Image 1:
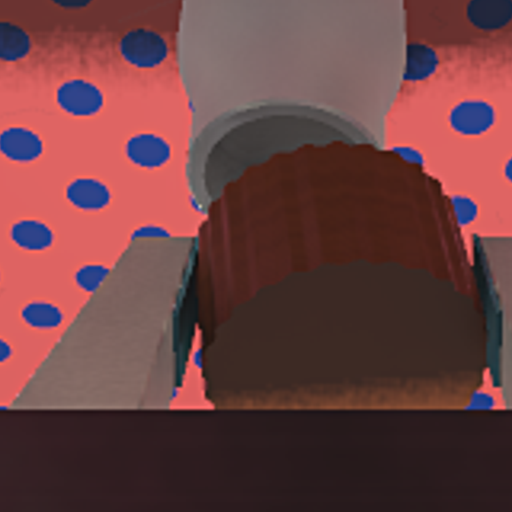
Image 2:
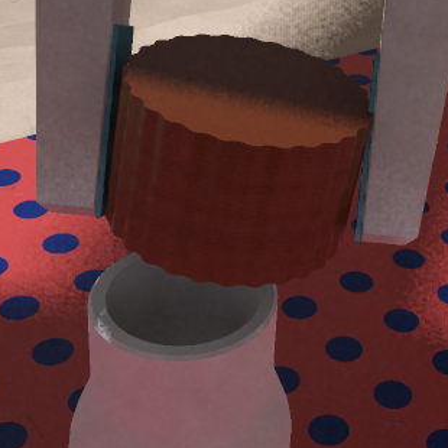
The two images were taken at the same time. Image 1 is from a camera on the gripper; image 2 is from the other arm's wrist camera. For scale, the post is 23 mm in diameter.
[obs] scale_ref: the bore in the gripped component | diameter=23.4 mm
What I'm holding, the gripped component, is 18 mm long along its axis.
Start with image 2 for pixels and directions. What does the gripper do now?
Swing the gripped component's back end 7 deg left and 2 deg to the near side, pivoting on its leading end. Move the gripped component 5 mm left. Then push it straight on.
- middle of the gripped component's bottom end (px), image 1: (328, 246)
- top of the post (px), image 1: (286, 179)
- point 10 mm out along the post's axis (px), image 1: (283, 241)
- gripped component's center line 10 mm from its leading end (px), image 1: (339, 312)
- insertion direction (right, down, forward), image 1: [0.00, -0.67, 0.74]
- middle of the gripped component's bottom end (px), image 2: (228, 215)
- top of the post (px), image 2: (185, 294)
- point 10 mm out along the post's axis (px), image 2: (185, 228)
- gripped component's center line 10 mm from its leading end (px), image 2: (241, 144)
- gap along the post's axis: 12 mm
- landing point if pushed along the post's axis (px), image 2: (225, 292)
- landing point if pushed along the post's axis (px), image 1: (328, 172)
